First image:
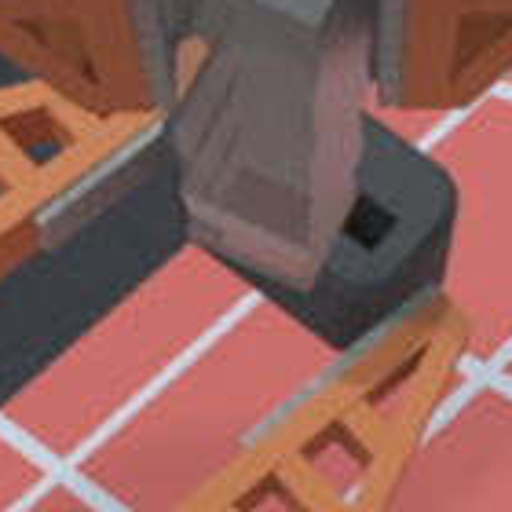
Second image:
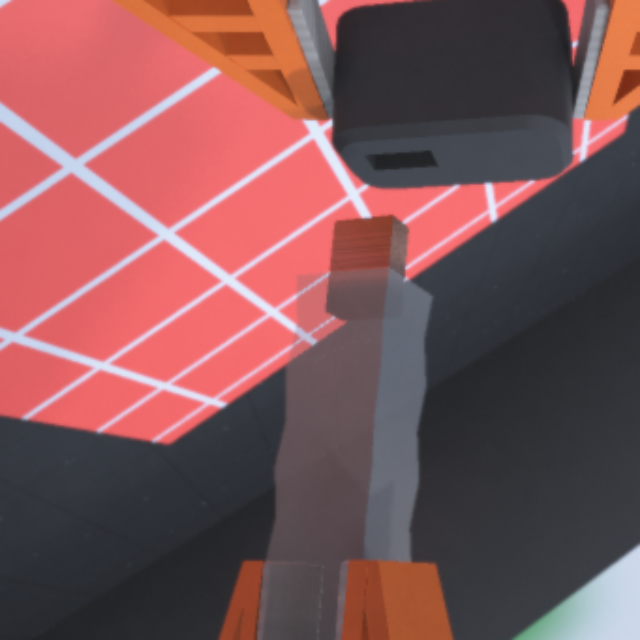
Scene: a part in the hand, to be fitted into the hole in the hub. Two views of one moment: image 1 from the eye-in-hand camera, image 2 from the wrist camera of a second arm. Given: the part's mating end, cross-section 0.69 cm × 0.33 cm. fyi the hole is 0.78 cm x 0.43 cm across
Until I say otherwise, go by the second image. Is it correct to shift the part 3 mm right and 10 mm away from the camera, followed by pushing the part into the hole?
No. Swing the part's back end 3° right, pivoting on its tip. Twist it 13° clockwise, as seen from its back end. Then make that move, and guide it straight in.
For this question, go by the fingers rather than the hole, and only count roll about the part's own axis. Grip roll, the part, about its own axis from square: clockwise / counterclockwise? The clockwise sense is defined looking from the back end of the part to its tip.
Clockwise
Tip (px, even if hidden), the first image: (272, 246)
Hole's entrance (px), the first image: (351, 211)
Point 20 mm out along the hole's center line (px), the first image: (356, 104)
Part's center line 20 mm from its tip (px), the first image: (272, 146)
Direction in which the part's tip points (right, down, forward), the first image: [-0.04, 0.20, 0.98]
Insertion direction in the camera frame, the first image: [-0.01, 0.25, 0.97]
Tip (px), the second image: (371, 223)
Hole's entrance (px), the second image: (401, 160)
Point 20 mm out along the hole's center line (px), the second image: (397, 327)
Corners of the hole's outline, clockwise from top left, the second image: (364, 155), (430, 150), (438, 166), (374, 170)
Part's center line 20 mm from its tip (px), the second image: (353, 416)
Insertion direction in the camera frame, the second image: [0.01, -0.98, 0.19]
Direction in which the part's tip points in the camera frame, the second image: [0.06, -0.98, 0.21]
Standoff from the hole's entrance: 12 mm
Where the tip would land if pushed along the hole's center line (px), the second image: (375, 116)
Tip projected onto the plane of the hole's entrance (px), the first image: (275, 299)
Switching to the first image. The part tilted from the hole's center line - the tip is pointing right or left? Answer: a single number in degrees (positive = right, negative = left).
-1
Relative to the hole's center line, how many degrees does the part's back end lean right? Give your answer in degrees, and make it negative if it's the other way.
1
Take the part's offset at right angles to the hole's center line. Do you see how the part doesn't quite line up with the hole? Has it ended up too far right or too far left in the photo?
It's ended up too far left.
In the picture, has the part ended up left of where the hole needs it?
Yes
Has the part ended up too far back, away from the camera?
No
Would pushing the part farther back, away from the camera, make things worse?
No
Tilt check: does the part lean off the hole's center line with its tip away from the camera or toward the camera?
Away
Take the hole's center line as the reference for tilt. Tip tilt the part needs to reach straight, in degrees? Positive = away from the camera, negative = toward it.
-3°
